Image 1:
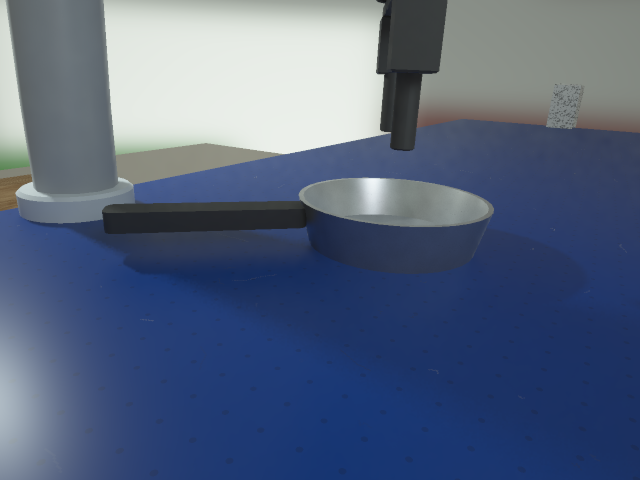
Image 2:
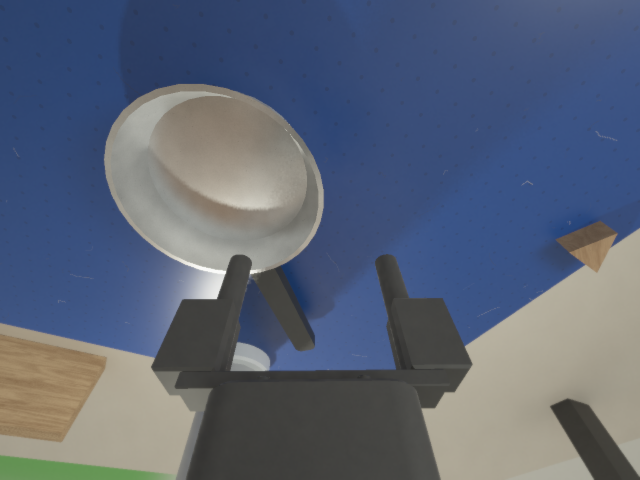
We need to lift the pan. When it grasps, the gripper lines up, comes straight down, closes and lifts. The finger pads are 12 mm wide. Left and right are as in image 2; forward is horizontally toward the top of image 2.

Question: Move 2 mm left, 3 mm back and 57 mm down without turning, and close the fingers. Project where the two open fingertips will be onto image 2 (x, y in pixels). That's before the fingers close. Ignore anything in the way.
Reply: (263, 211) and (357, 211)

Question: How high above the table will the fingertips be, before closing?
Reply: 27 mm

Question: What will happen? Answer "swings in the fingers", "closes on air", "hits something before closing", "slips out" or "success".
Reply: swings in the fingers

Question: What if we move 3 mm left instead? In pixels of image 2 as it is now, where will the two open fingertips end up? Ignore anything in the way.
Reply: (246, 261) and (368, 261)

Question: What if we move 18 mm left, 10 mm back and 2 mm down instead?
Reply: (224, 271) and (341, 271)

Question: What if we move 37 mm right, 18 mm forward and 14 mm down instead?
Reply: (317, 220) and (437, 220)

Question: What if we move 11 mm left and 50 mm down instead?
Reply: (249, 213) and (347, 213)

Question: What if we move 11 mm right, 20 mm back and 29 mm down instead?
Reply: (280, 254) and (380, 254)

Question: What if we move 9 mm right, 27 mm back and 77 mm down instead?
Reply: (283, 222) and (366, 222)

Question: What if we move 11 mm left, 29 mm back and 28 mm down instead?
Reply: (249, 266) and (347, 265)

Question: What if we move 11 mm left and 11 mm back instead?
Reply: (236, 275) and (354, 275)
